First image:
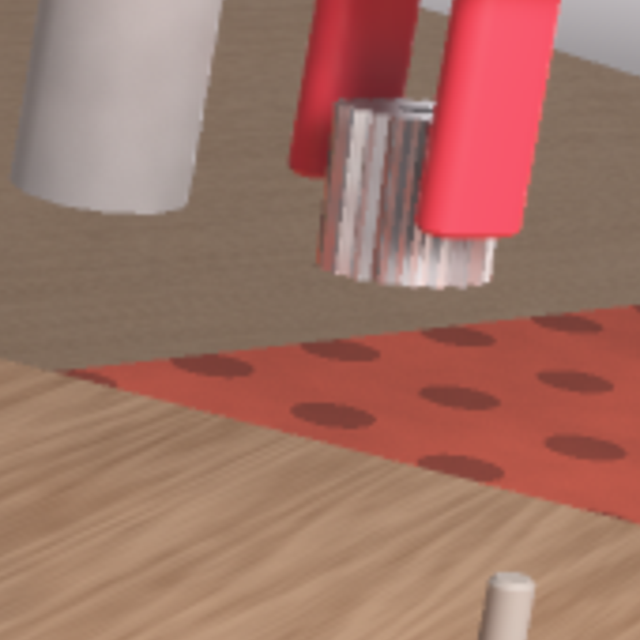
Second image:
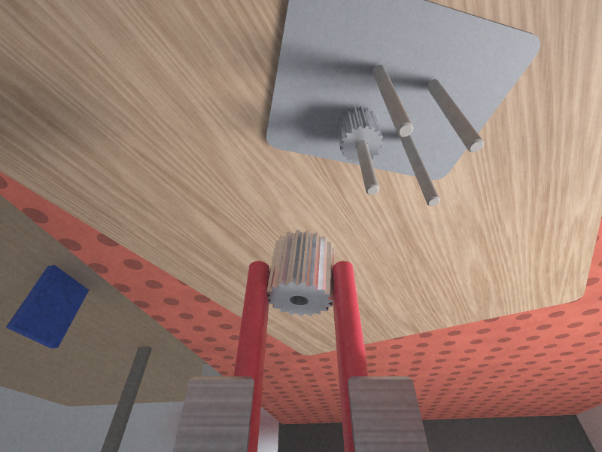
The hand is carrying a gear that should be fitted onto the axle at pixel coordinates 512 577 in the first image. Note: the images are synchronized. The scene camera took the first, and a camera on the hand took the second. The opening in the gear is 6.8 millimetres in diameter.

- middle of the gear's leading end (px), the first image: [403, 271]
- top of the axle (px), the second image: [372, 191]
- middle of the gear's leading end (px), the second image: [304, 249]
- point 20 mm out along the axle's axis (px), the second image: [380, 221]
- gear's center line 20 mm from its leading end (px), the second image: [299, 292]
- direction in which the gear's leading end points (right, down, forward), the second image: [0.09, -0.74, 0.67]
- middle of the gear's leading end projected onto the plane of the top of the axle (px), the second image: [303, 194]
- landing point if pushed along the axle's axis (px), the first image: [363, 501]

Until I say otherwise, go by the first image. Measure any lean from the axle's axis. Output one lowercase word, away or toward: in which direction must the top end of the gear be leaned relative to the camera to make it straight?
toward

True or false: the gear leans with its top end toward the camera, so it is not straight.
False

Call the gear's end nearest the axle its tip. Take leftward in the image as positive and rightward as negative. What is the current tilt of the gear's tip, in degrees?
-3°

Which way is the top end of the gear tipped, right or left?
It's tipped left.

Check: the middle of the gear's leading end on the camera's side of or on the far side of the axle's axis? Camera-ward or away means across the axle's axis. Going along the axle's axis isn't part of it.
far side

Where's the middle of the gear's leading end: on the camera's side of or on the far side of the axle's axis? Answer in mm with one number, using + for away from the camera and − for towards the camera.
25.0
